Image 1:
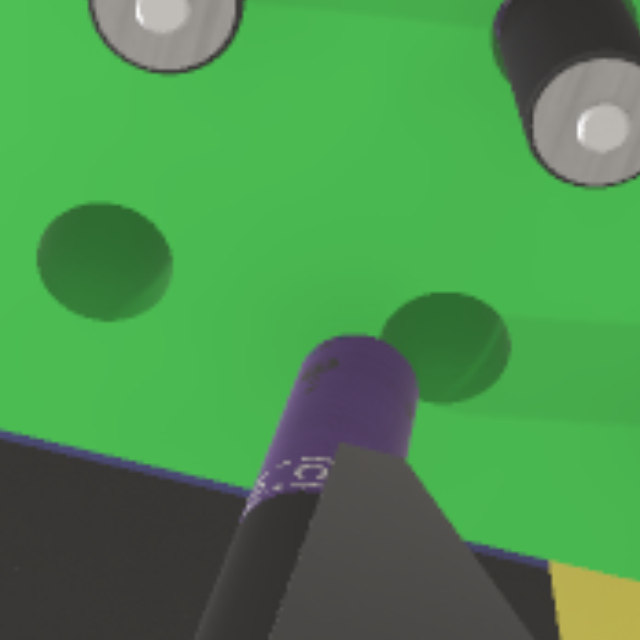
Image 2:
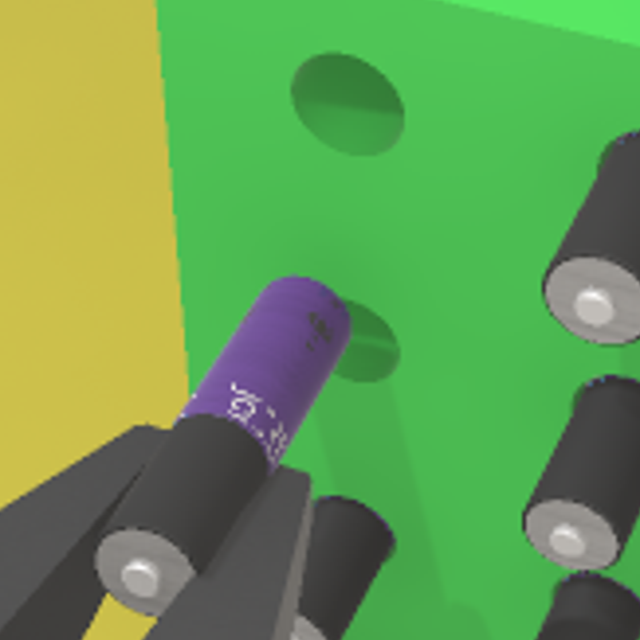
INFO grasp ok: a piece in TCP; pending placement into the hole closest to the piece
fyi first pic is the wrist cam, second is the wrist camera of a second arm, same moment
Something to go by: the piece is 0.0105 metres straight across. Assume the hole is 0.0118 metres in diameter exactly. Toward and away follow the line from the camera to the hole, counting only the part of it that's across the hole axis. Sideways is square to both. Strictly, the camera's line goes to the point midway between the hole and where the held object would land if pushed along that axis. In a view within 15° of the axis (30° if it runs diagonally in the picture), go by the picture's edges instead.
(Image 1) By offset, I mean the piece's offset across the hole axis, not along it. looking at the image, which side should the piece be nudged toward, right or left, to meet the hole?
right

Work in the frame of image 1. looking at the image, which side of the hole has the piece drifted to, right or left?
left

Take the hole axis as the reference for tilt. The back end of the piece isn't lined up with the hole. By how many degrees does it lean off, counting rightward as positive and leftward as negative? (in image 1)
-8°

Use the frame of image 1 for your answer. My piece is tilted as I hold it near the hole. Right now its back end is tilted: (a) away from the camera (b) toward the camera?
b

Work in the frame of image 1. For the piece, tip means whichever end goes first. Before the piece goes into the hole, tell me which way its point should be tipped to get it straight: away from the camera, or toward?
Toward
